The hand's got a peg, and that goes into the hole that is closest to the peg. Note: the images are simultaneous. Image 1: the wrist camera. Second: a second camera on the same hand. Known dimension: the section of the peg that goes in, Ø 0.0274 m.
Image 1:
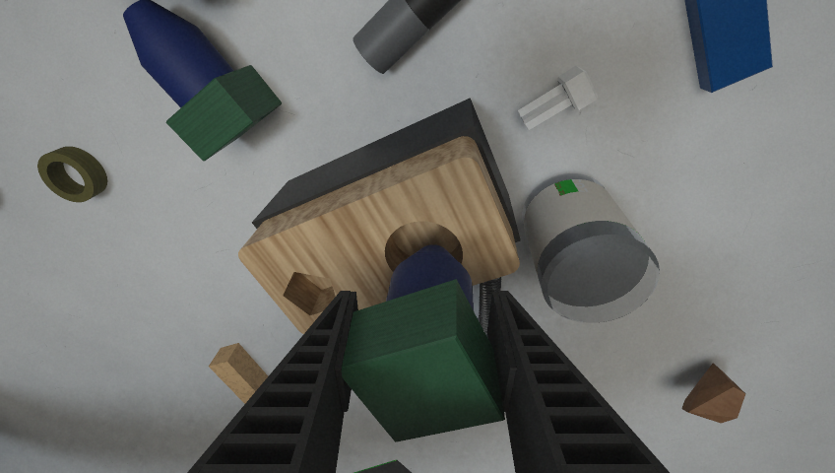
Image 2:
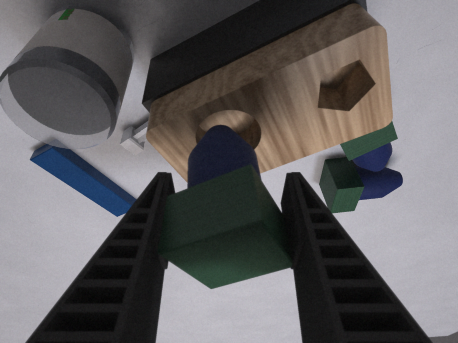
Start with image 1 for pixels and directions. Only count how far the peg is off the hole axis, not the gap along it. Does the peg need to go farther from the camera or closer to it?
Closer to the camera, by 1.0 mm.
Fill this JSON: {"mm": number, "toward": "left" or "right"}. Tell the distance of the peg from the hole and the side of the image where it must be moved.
{"mm": 3.8, "toward": "left"}
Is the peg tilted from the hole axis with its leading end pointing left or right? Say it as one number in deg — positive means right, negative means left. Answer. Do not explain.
0
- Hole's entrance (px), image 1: [423, 255]
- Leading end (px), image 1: [433, 258]
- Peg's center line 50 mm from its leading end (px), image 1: [424, 369]
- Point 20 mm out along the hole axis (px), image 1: [419, 290]
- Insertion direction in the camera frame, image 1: [0.08, -0.52, 0.85]
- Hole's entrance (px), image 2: [228, 137]
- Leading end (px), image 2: [220, 135]
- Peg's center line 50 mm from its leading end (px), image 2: [229, 237]
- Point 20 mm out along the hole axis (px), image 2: [232, 170]
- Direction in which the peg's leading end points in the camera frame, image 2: [-0.08, -0.73, 0.68]
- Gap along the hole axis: 0.1 mm
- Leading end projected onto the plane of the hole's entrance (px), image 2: [220, 135]
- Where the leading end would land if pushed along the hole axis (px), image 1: [433, 258]
